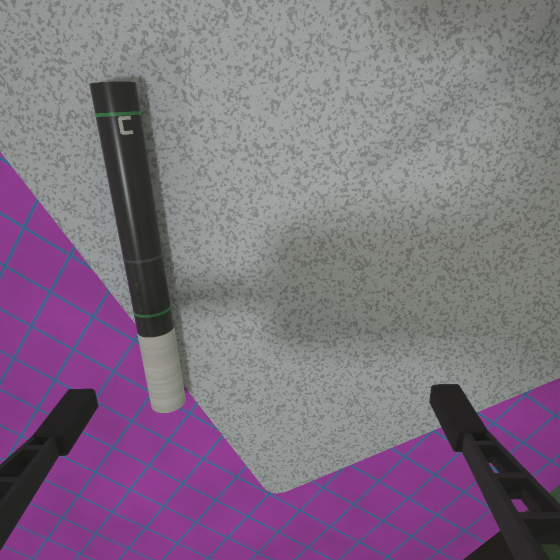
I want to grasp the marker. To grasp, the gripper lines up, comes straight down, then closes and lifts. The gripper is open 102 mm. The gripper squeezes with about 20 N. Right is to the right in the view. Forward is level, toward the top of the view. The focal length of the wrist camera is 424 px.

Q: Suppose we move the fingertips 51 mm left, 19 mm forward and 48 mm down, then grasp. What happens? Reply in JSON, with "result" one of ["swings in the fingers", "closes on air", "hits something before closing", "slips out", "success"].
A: {"result": "closes on air"}

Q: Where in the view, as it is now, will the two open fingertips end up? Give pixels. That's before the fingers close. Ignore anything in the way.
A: [10, 282] and [266, 277]

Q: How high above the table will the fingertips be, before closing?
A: 21 mm
